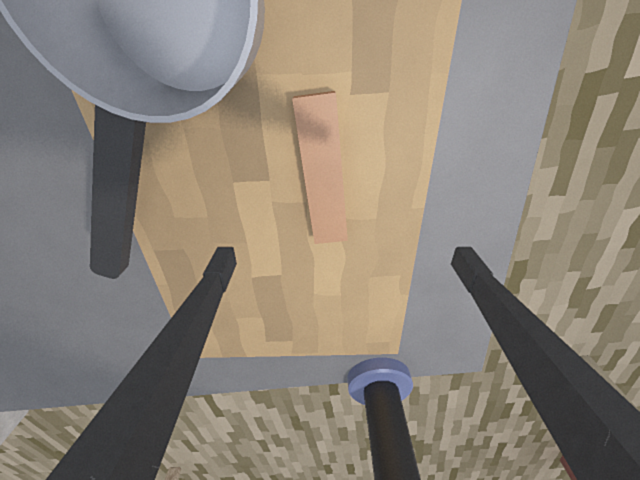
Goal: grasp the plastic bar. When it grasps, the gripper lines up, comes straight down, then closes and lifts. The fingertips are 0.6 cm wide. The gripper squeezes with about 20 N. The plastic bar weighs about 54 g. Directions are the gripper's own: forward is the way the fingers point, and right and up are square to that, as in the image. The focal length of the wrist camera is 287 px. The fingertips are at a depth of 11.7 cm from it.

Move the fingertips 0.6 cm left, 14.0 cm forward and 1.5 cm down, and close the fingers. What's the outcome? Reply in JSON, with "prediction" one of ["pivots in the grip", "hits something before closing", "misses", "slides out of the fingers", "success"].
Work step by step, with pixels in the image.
Open fingertips: [272, 174] and [376, 174]
Their height above the table: 1.0 cm
Way in: clear.
The fingers overlap it by 0.5 cm from their tips.
Width at the pads: 3.2 cm
Once gripped, the pads press on it about 5° from head-on.
Weight: about 54 g
Center of mass: [323, 176], 0.3 cm horizontally from the middle of where it's gripped
The pads can hold that.
Answer: {"prediction": "success"}
